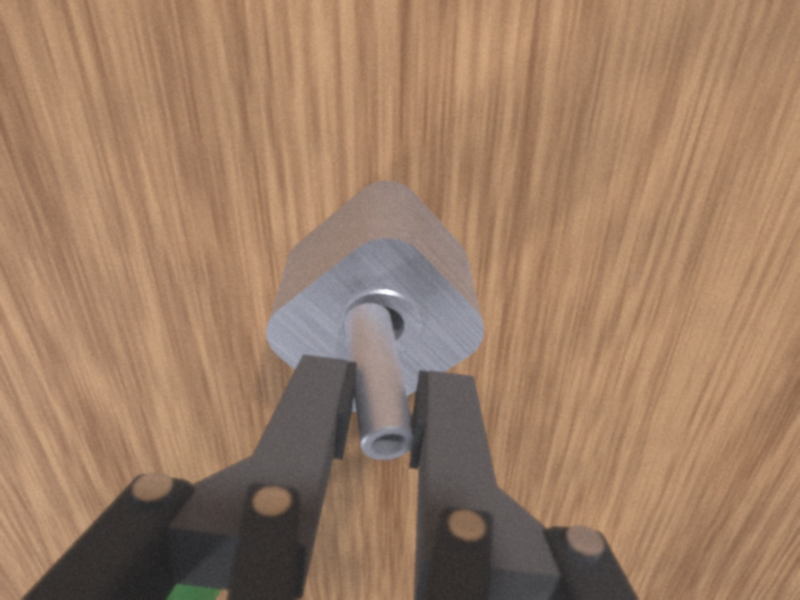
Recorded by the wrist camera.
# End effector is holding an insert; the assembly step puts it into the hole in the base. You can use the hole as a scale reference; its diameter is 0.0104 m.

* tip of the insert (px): (367, 320)
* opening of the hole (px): (380, 326)
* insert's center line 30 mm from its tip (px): (388, 441)
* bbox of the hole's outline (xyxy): [356, 306, 404, 345]
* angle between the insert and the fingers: 18.4°
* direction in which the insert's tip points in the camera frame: [-0.16, -0.66, 0.73]
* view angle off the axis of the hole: 35.7°
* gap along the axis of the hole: 2.4 mm
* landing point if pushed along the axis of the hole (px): (367, 313)

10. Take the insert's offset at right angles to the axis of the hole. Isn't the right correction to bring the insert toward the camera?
No

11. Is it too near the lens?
Yes

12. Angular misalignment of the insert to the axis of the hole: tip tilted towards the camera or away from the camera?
towards

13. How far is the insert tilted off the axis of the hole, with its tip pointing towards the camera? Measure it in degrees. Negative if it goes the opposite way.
8.7

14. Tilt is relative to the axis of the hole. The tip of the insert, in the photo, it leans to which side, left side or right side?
left
